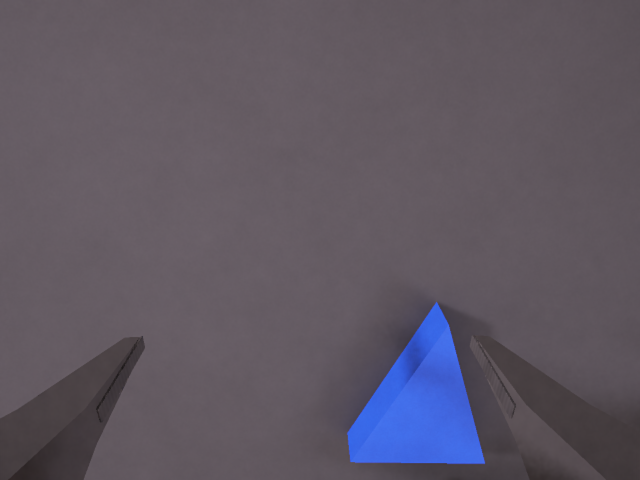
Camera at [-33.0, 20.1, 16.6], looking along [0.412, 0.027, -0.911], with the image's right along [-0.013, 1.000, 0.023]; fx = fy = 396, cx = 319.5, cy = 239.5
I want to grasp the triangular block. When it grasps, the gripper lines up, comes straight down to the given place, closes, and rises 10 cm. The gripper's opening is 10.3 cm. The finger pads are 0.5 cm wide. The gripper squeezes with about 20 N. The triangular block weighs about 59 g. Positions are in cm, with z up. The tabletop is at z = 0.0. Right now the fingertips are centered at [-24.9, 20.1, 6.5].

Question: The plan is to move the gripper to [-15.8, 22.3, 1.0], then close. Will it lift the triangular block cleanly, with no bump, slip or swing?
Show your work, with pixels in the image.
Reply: Open fingertips: [254, 411] and [444, 409]
Their height above the table: 1.0 cm
Way in: a finger hits the triangular block at [450, 426].
Answer: No.

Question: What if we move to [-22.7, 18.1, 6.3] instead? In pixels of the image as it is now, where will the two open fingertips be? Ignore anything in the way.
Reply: [99, 391] and [400, 388]

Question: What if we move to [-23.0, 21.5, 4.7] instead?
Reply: [210, 352] and [481, 350]
